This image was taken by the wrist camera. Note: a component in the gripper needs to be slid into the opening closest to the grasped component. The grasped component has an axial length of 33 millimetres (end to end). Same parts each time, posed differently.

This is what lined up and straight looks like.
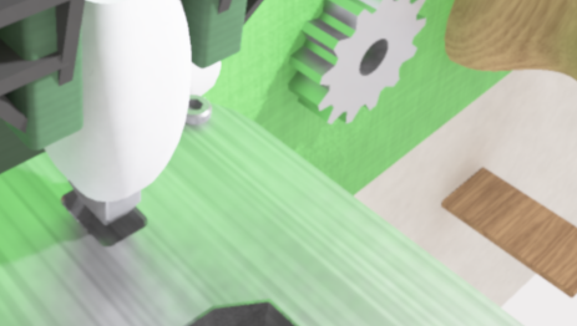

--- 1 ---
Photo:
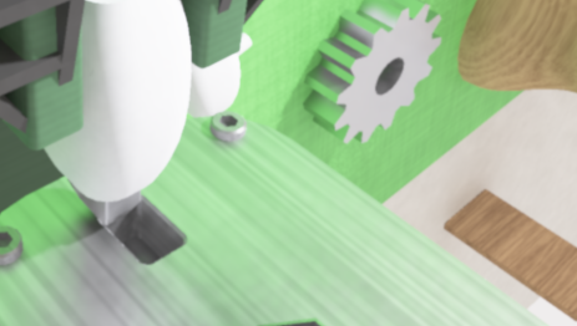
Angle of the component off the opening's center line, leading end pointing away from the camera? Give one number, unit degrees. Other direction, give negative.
1
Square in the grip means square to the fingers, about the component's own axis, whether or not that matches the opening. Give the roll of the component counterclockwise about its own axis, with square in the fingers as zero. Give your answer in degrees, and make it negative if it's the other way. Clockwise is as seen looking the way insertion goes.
0
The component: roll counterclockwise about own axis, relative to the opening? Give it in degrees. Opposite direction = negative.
0

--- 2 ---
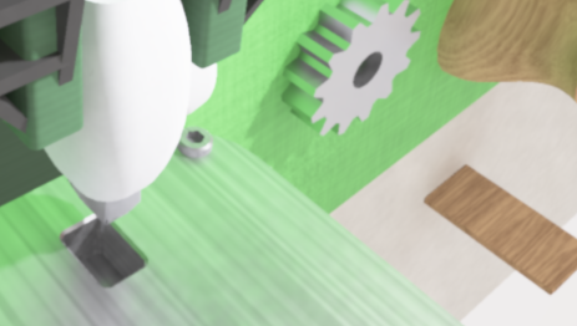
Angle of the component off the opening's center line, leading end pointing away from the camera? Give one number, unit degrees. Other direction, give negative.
-1
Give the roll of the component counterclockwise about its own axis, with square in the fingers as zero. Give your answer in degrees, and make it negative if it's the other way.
0
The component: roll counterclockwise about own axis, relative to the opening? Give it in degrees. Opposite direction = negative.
0
